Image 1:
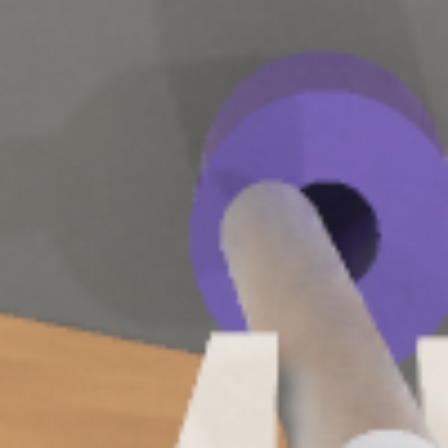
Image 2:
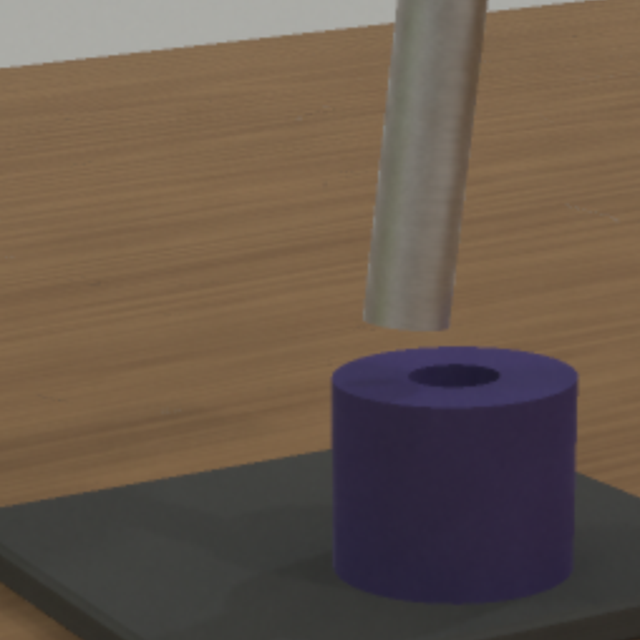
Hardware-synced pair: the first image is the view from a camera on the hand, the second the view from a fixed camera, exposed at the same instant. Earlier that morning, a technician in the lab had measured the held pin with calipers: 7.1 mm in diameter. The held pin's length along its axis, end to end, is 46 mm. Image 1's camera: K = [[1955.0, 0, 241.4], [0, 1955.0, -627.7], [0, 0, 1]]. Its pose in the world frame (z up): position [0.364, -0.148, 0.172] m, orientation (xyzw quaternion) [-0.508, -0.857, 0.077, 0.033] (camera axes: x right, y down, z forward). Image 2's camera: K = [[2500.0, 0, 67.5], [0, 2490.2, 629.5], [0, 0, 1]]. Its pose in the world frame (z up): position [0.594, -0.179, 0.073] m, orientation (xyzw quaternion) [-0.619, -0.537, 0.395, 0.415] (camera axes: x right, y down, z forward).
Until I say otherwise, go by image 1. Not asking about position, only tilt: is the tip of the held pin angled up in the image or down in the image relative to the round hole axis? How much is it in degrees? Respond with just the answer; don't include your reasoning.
1° up
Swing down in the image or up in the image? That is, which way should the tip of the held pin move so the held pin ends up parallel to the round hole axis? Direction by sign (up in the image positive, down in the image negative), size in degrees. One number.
-1
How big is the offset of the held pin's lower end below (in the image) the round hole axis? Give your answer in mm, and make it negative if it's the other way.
-1
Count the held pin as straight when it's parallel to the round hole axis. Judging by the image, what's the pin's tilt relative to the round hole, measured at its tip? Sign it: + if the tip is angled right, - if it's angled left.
-7°
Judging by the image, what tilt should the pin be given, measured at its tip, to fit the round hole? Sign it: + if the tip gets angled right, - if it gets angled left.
7°
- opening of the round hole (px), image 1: [327, 235]
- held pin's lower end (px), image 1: [270, 233]
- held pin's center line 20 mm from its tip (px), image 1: [310, 328]
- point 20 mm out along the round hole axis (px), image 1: [334, 321]
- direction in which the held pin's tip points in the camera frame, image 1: [-0.11, 0.15, 0.98]
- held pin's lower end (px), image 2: [405, 323]
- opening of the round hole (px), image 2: [454, 375]
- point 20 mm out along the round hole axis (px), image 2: [456, 134]
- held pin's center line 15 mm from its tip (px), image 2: [426, 138]
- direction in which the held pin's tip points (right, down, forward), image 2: [-0.07, 0.96, 0.29]
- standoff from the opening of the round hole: 5 mm
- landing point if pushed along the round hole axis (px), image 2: [405, 381]
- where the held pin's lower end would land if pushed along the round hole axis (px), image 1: [270, 215]
